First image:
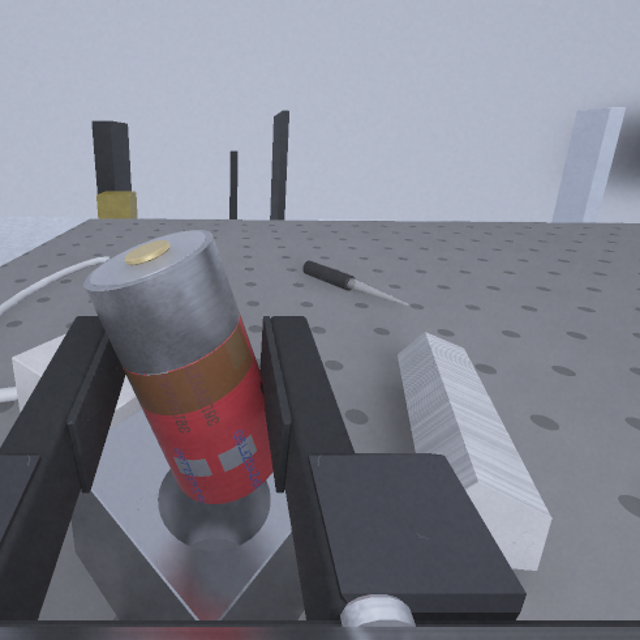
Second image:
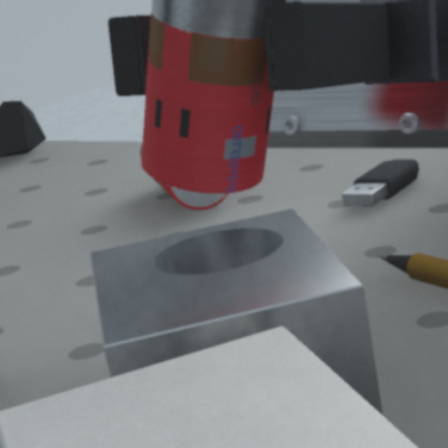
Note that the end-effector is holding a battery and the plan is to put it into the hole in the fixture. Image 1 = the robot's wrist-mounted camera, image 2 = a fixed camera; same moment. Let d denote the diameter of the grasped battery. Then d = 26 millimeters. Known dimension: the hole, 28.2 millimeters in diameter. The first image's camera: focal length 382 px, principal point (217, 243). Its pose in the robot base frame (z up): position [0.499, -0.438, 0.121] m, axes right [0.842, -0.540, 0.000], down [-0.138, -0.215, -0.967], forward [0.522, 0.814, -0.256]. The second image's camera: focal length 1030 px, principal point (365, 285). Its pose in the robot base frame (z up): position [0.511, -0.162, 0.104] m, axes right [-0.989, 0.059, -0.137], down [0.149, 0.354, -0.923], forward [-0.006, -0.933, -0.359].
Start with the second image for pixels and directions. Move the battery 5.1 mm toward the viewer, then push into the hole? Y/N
No. Tilt the battery's upper end 16 deg to the left and 10 deg away from the viewer, pivoting on its bottom. Then make that move, and push it straight in.
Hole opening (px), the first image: (214, 493)
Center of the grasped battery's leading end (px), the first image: (228, 450)
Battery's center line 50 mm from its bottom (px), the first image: (148, 255)
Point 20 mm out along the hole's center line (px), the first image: (214, 426)
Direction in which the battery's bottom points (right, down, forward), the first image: [0.32, 0.91, 0.28]
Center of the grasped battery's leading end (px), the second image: (202, 169)
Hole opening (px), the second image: (218, 250)
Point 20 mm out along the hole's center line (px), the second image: (200, 160)
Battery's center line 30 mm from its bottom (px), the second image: (216, 31)
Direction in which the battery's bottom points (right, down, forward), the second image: [-0.16, 0.87, 0.47]
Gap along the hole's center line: 16.8 mm
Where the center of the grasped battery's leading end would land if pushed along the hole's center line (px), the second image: (217, 243)
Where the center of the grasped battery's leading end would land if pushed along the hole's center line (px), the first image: (227, 507)
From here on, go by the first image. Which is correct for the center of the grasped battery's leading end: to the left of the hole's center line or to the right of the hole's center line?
Right
